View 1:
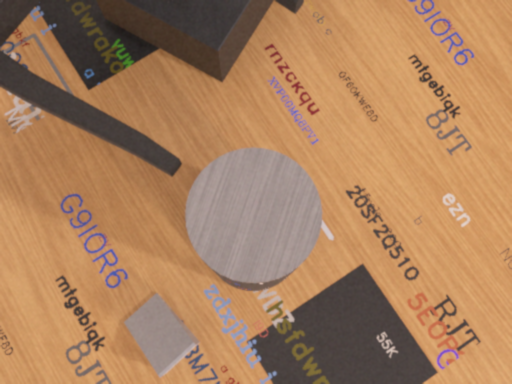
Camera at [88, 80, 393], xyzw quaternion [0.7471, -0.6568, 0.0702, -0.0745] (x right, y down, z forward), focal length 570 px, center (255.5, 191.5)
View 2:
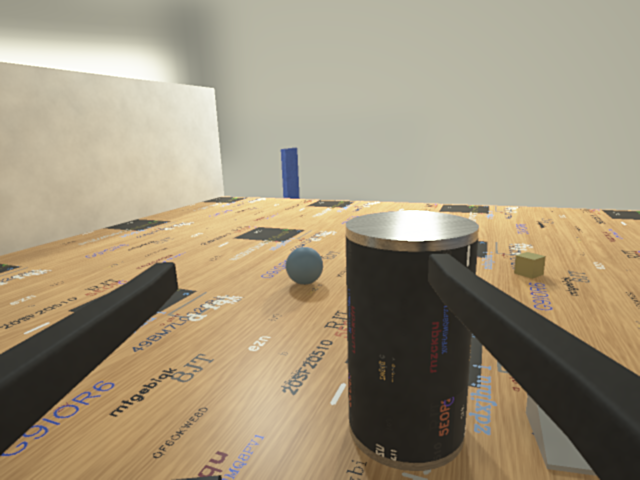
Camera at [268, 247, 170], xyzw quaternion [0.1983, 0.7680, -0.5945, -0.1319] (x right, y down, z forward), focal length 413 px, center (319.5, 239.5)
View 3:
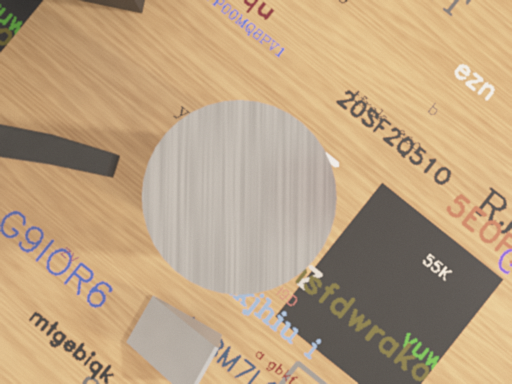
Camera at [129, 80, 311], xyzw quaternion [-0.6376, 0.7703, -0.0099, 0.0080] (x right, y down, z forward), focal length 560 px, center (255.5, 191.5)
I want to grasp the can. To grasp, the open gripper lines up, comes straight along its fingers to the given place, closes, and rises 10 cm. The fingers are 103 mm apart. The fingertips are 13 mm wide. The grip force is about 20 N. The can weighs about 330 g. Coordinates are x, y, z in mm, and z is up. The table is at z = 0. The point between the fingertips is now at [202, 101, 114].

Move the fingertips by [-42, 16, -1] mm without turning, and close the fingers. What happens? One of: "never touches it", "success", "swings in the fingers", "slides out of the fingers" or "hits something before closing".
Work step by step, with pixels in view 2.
Open fingertips: [287, 271] and [532, 264]
Their height above the table: 112 mm
Way in: clear.
Between the pads: nothing. They close 8 mm short of it.
Answer: never touches it

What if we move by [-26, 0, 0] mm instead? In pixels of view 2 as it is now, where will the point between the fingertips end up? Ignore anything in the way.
[355, 261]

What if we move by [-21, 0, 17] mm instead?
[346, 225]
